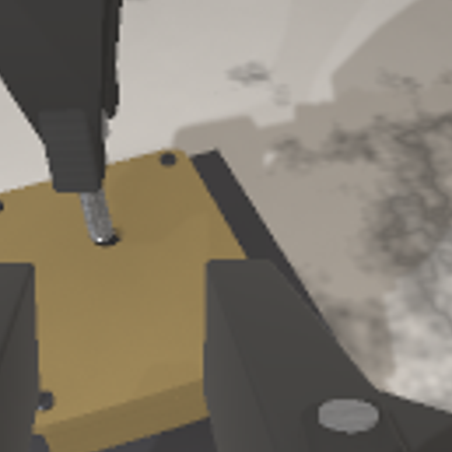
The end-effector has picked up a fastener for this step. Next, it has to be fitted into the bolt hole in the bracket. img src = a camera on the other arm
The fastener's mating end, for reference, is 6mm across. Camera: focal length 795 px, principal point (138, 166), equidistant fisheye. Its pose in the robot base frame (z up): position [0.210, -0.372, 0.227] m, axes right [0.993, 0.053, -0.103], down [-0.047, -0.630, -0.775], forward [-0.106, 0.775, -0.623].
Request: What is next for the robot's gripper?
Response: Swing the fastener's top 3.1° to the right and 11.4° nearer to the camera, pivoting on its bottom. Shift the fastener 1 mm to the right and 3 mm further from the camera. Then push it straight in.

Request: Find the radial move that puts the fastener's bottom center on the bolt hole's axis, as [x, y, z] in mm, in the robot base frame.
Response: [0.6, 2.9, 0.0]

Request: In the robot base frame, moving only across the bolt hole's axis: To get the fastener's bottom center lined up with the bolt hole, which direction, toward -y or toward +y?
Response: +y

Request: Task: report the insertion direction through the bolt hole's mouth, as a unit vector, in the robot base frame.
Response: [0.00, 0.00, -1.00]

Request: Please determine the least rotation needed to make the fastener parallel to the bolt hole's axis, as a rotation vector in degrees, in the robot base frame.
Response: [10, 5, 0]
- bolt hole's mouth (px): (106, 234)
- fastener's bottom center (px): (102, 235)
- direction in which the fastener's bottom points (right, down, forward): [0.18, 0.87, 0.46]
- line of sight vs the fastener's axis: 58.4°
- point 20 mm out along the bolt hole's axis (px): (95, 169)
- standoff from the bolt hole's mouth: 2 mm
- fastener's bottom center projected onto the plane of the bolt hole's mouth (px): (103, 242)
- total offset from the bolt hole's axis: 3 mm
